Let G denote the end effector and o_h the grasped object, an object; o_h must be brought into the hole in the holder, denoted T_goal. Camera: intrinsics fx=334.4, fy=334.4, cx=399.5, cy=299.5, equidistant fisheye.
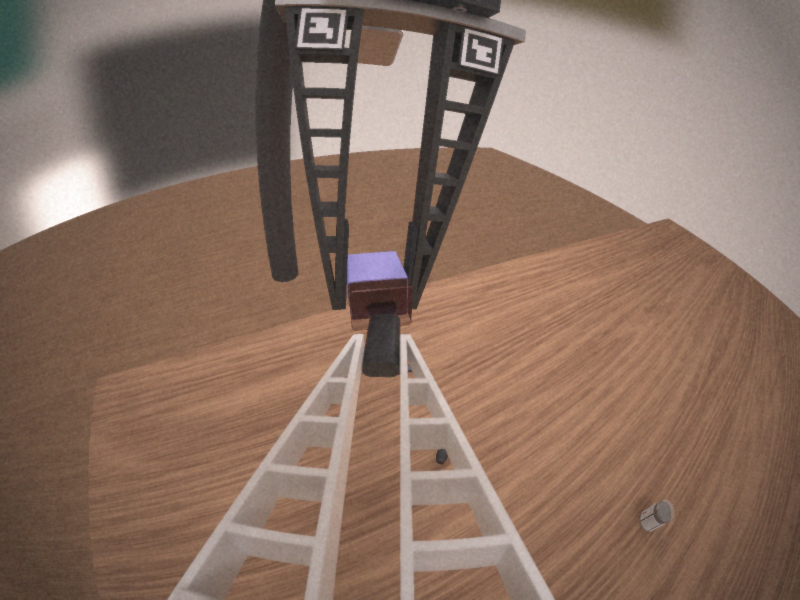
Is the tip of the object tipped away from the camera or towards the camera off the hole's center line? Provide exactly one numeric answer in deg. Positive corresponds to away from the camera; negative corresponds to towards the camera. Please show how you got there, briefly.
Tip at (384, 320)
30 mm back along its center line: (380, 368)
If it were straight, that would be at (399, 375)
The difference has a component of 9.6 px towards the camera
At about 2.31 px/mm, that's 9.6 / 2.31 = 4.2 mm
Its back end leans asin(4.2 / 30) = 8° that way, so its tip points away from the camera
Answer: 8
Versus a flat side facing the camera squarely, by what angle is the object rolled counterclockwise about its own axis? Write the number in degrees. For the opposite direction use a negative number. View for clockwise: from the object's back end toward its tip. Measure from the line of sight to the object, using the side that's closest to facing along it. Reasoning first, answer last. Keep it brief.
Across its tip, its midline runs from (369, 320) to (400, 320)
Square to the camera, that would run from (369, 319) to (400, 322)
So it's rolled about 5° counterclockwise
Answer: 5
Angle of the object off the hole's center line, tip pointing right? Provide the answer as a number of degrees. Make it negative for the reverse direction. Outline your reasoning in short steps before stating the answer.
Tip at (384, 320)
30 mm back along its center line: (380, 368)
If it were straight, that would be at (399, 375)
The difference has a component of 16.2 px left
At about 3.25 px/mm, that's 16.2 / 3.25 = 5.0 mm
Its back end leans asin(5.0 / 30) = 10° that way, so its tip points right
Answer: 10
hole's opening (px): (381, 309)
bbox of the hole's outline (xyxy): [366, 302, 396, 317]
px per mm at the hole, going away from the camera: 2.1
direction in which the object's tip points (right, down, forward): [0.00, -0.43, 0.90]
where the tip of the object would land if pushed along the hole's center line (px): (381, 309)
